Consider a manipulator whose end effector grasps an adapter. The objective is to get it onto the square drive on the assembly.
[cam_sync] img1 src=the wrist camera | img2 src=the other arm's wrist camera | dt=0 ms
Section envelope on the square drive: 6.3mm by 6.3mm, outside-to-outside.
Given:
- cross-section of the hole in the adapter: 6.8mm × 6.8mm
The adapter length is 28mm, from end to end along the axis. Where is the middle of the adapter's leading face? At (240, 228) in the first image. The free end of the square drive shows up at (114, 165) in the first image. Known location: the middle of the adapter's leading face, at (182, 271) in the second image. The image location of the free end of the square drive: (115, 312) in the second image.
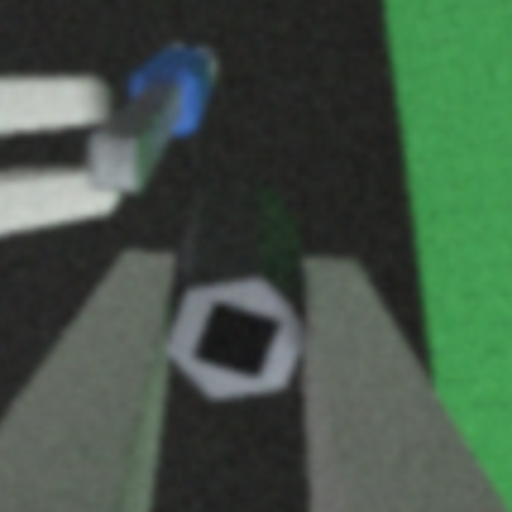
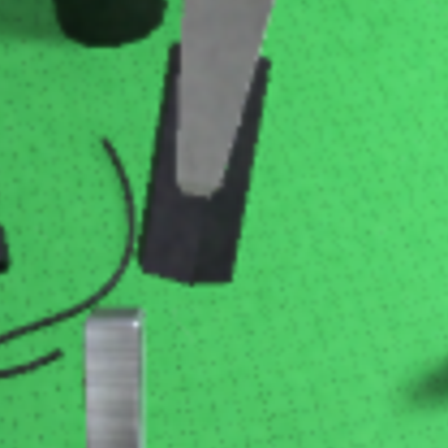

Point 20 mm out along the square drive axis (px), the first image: (89, 197)
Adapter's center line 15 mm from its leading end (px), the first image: (238, 282)
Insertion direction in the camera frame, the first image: [0.00, -0.01, 1.00]
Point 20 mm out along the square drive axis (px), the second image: (114, 136)
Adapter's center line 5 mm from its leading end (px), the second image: (189, 233)
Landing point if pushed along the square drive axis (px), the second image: (182, 279)
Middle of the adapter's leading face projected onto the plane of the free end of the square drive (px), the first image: (240, 226)
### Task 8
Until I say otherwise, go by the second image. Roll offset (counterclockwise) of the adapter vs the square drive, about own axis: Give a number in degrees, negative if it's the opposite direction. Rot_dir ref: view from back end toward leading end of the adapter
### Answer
-17
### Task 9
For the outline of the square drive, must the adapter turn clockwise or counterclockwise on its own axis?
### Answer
Counterclockwise
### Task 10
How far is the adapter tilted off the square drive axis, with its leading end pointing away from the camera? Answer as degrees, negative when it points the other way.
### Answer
+1
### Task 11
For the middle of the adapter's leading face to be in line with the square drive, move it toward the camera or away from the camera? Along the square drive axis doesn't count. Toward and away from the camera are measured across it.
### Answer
Toward
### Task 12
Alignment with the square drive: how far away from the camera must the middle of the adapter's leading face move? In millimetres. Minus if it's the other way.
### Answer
-14.3
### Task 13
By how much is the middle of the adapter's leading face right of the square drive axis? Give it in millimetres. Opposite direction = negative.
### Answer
+8.1
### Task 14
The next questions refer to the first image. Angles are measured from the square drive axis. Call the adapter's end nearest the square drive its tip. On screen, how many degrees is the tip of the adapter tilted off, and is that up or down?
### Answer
9°, up
